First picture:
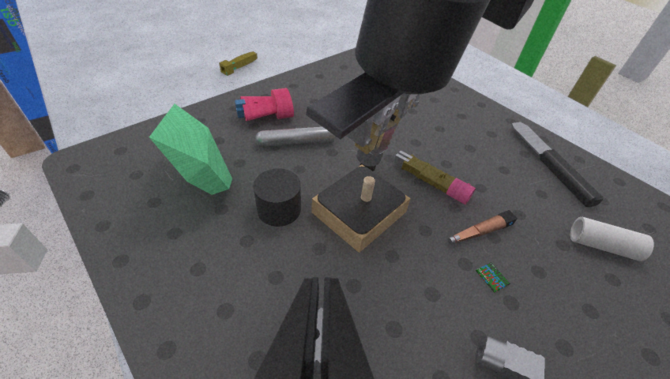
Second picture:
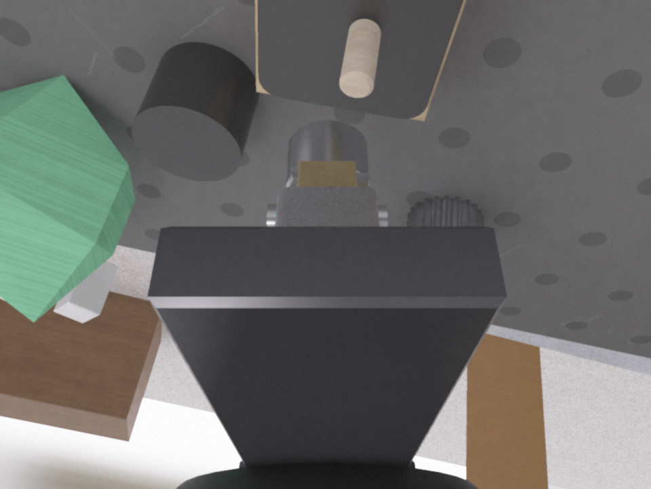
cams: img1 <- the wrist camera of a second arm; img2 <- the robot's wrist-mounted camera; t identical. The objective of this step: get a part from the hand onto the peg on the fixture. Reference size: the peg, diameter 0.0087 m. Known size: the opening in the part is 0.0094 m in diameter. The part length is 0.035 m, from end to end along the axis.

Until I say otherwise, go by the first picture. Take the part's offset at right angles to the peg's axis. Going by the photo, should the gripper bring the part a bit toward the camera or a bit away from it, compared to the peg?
A bit toward the camera, 1.8 mm.
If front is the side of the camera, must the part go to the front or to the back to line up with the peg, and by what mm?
To the front, 1.8 mm.
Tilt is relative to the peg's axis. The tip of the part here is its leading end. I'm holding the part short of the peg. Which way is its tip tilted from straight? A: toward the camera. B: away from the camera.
B
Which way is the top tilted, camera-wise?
Toward the camera.
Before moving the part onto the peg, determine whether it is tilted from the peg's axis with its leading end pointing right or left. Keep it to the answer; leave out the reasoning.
Left
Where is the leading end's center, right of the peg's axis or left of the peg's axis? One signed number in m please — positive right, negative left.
-0.0038
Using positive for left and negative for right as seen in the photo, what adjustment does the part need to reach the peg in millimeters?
-3.8 mm
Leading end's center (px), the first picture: [368, 157]
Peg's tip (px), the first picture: [369, 179]
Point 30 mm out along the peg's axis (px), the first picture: [375, 149]
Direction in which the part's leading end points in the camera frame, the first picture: [-0.18, 0.61, 0.77]
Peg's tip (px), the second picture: [356, 87]
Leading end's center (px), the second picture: [327, 148]
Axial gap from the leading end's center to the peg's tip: 0.0204 m
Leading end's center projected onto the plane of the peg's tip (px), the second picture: [339, 86]
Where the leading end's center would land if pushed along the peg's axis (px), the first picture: [364, 176]
